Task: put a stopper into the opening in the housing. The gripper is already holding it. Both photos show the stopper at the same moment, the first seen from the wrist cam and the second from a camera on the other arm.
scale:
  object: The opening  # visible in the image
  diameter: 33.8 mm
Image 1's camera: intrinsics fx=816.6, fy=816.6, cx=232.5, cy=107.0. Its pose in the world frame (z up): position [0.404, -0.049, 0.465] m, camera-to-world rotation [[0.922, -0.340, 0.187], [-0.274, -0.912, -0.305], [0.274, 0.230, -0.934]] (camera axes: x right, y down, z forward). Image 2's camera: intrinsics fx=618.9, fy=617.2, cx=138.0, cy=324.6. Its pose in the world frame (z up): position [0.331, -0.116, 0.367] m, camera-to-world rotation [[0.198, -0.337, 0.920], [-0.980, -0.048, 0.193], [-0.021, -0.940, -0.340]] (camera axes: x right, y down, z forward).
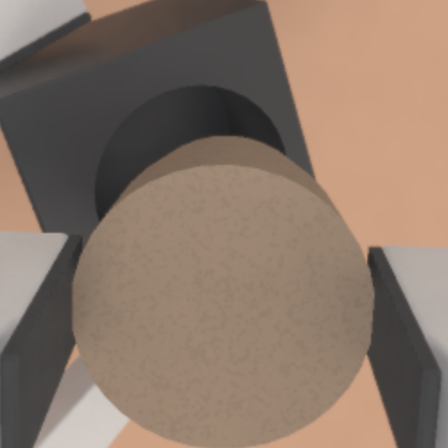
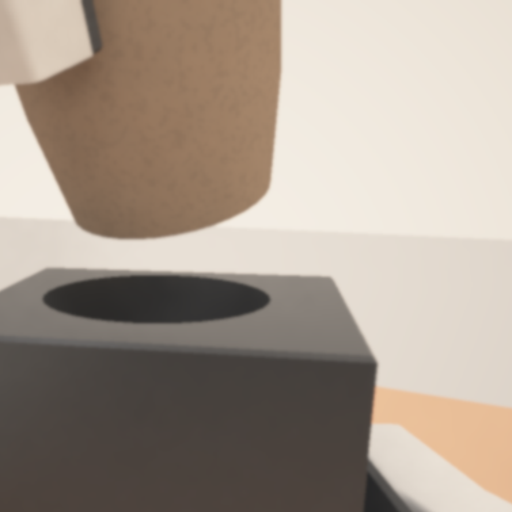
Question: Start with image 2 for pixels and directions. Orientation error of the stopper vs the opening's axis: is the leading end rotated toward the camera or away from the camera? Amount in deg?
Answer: Away, 18°
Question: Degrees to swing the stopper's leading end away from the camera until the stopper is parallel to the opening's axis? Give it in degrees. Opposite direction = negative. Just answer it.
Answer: -18
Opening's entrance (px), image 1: (195, 185)
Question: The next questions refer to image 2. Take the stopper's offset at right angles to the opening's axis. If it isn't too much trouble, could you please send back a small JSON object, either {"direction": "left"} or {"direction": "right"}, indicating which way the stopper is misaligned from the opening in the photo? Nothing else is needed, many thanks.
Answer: {"direction": "right"}
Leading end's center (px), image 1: (226, 227)
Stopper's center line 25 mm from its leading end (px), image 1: (223, 297)
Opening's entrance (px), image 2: (155, 294)
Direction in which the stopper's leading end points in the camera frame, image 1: [0.00, -0.19, 0.98]
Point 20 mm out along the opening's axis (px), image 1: (238, 224)
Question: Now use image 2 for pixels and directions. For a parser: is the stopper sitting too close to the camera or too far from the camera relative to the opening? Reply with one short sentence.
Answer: It is too close to the camera.
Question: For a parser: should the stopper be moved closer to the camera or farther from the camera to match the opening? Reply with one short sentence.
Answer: It should be moved farther from the camera.
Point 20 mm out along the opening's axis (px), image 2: (156, 157)
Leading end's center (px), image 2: (169, 194)
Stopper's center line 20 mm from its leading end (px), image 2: (143, 44)
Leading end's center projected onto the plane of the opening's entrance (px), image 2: (168, 296)
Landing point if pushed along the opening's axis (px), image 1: (195, 197)
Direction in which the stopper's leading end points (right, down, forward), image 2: [0.19, 0.82, 0.53]
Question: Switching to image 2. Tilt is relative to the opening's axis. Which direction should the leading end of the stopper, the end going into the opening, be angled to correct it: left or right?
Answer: left
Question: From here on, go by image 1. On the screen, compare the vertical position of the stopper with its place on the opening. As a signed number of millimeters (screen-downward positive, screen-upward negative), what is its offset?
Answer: +2.2 mm
